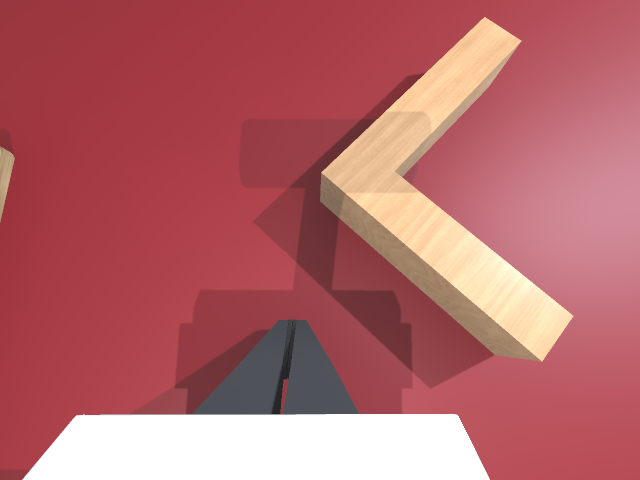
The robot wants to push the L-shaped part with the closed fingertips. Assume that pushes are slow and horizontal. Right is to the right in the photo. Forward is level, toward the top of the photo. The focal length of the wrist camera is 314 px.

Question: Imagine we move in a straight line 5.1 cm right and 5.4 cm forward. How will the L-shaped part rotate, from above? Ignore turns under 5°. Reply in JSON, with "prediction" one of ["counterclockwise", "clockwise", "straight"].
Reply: {"prediction": "straight"}

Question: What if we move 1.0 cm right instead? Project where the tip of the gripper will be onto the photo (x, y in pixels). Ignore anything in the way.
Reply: [314, 325]

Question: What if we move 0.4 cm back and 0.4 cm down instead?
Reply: [293, 335]

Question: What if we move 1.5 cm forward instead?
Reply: [293, 291]

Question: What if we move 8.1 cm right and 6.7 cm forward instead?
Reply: [453, 190]
